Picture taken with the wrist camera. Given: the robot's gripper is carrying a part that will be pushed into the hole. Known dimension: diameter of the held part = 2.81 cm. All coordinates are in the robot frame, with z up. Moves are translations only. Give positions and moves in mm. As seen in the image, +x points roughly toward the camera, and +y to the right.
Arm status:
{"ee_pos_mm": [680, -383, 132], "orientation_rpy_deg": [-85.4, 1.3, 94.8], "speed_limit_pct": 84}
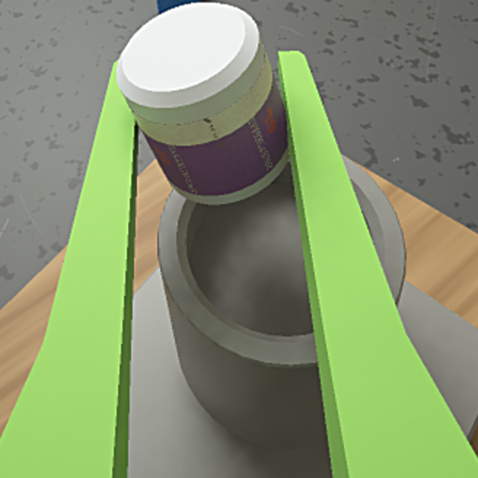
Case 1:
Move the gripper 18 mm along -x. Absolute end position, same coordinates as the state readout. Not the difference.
[662, -383, 132]
